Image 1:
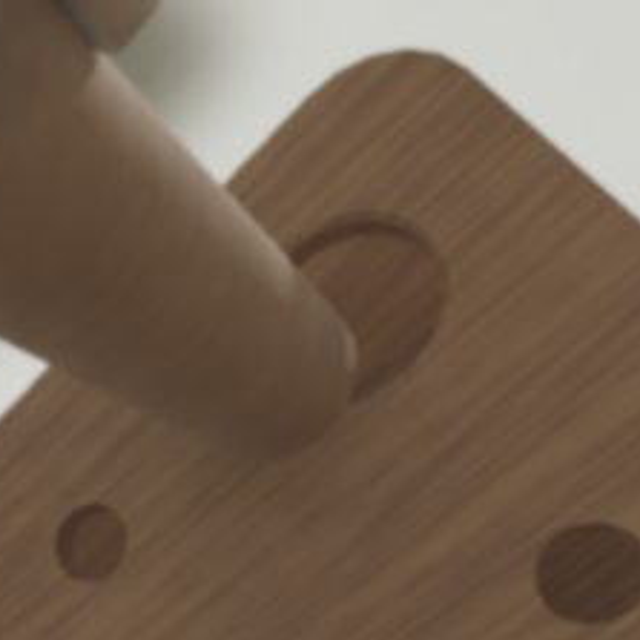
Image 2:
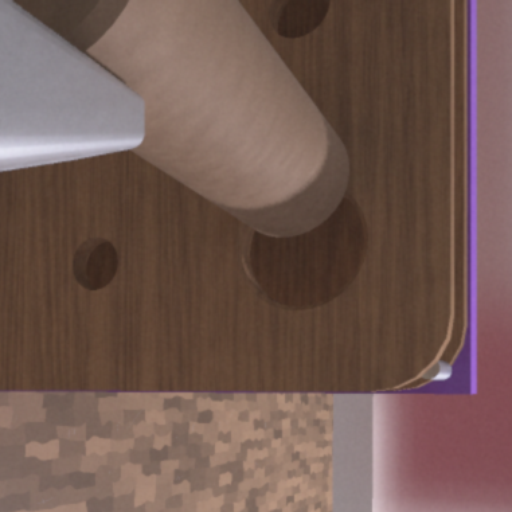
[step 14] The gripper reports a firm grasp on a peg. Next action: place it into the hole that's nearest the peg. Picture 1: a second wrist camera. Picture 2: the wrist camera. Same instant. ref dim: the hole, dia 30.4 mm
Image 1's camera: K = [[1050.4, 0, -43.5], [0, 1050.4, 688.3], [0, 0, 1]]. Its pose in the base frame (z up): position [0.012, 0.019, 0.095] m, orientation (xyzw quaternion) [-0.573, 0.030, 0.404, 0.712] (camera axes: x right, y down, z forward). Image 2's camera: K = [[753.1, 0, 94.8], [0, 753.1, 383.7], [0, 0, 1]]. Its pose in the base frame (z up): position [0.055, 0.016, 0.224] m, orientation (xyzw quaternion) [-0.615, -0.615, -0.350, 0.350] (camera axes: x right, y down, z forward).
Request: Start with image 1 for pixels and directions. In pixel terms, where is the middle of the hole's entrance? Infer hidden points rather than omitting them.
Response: (343, 310)
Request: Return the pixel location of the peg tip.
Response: (271, 381)
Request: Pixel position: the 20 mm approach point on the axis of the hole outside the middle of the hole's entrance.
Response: (313, 268)
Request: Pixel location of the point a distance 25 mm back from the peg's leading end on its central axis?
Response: (220, 342)
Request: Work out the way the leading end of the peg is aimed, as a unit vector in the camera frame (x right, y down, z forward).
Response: [0.56, 0.00, 0.83]
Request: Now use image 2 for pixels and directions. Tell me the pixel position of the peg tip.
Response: (290, 180)
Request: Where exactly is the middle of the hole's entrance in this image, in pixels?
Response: (299, 244)
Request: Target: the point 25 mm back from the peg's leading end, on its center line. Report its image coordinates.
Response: (257, 149)
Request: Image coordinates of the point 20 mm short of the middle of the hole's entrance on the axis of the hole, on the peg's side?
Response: (274, 229)
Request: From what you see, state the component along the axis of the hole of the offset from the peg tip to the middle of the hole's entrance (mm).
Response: 1.8
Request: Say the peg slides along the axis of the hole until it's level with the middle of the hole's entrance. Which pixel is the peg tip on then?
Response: (293, 182)
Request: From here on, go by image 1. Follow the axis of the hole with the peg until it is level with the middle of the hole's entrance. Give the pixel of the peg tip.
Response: (274, 384)
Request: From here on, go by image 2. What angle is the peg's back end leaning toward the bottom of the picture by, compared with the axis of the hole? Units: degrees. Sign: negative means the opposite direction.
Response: -2
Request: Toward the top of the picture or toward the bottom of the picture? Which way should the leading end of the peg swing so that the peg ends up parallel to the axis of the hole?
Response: up
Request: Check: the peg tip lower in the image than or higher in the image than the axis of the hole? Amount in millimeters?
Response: 15.5 mm higher
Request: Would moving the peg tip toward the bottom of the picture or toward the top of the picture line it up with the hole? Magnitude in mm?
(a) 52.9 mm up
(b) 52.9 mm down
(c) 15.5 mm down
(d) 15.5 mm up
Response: c
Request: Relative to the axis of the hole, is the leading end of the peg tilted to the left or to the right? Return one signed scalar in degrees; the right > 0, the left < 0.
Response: 0
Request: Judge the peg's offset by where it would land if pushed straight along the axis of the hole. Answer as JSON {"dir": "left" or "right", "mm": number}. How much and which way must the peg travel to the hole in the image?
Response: {"dir": "right", "mm": 1.5}
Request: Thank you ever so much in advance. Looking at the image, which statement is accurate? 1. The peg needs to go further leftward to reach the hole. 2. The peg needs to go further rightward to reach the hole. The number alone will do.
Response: 2
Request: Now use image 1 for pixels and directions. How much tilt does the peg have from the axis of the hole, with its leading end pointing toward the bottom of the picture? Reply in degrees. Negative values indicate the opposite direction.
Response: -1
